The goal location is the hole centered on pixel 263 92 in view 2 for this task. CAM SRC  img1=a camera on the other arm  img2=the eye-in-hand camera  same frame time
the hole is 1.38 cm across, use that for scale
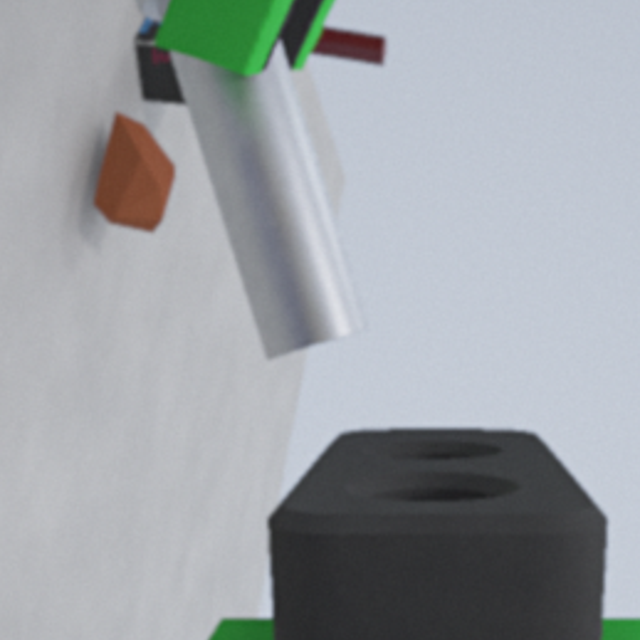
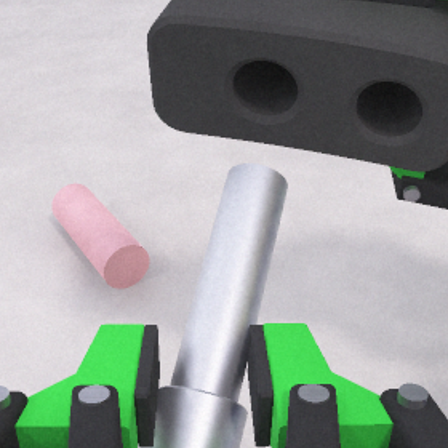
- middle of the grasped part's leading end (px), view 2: (257, 181)
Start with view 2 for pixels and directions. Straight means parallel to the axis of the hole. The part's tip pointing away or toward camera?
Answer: toward
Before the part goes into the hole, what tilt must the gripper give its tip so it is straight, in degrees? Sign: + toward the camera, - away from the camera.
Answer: -16°
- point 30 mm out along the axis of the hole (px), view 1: (433, 205)
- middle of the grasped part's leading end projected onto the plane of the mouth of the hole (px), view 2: (269, 144)
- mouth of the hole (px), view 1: (433, 449)
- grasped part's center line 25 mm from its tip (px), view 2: (230, 289)
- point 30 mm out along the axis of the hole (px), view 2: (230, 182)
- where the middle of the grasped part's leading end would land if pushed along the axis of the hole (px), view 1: (320, 452)
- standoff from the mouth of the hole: 13.2 mm
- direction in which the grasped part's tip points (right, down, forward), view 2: [0.24, -0.94, 0.23]
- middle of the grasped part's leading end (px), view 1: (318, 344)
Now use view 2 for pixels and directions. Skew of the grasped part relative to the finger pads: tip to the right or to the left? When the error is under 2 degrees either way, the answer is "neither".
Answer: right
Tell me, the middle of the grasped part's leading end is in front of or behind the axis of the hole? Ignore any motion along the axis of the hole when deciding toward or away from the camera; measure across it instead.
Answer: behind
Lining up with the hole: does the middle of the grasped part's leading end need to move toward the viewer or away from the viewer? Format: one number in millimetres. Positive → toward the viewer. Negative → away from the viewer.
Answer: 12.8
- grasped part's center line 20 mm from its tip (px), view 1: (269, 188)
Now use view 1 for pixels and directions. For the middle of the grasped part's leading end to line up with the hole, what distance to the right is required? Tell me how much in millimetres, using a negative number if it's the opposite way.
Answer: 13.7
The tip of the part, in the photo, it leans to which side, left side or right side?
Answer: right
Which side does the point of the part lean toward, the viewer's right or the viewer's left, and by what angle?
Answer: The viewer's right, 16°
